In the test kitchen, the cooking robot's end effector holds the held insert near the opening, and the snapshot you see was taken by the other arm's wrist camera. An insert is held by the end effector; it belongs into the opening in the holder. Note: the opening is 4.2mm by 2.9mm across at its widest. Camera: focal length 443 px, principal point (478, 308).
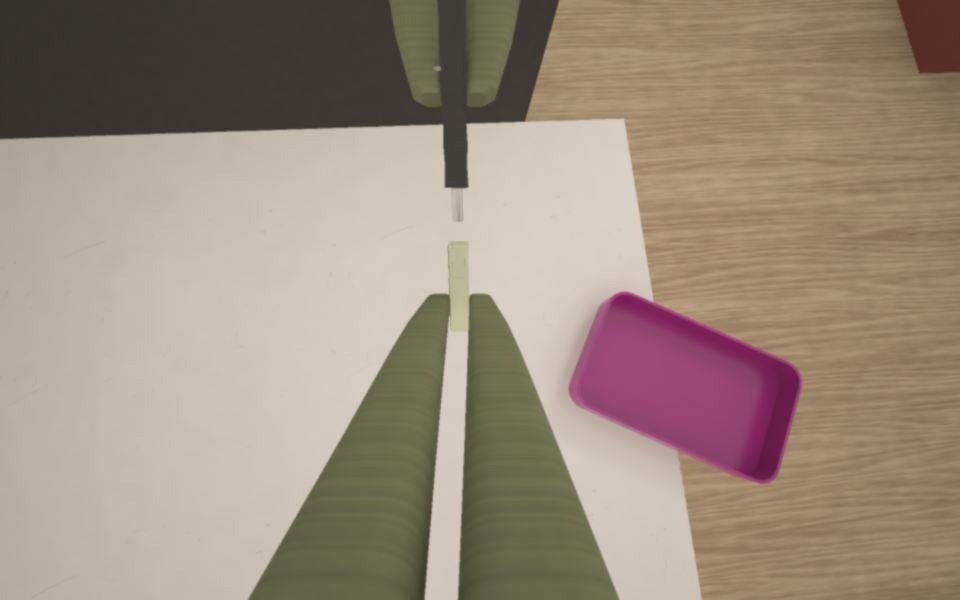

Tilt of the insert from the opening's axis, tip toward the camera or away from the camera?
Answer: toward
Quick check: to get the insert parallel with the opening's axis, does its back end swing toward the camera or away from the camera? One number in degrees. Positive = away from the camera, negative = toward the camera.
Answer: -2.4
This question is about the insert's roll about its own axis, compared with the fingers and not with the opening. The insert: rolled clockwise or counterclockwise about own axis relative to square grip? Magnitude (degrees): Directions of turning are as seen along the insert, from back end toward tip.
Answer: Unclear from this view: probably between 32.0° clockwise and 7.0° counterclockwise. A closer look or another angle would help.
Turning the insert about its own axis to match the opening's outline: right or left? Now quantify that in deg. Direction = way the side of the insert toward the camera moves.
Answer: Can't tell exactly from this view: somewhere between 0.0° and 40.0° right. A closer look or another angle would help.
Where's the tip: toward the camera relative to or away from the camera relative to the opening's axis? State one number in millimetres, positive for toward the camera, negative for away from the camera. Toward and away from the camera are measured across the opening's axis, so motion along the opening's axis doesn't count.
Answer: 8
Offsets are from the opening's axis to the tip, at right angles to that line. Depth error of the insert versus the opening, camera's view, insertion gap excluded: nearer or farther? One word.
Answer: nearer
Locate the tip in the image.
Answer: (457, 221)
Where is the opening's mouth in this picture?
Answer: (458, 243)
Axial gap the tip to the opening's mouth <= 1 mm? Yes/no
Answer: no
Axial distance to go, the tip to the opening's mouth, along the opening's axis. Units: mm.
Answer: 10 mm
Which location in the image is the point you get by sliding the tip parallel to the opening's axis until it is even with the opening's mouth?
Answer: (458, 250)
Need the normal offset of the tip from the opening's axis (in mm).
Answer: 8
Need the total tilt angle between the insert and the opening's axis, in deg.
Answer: 2.5
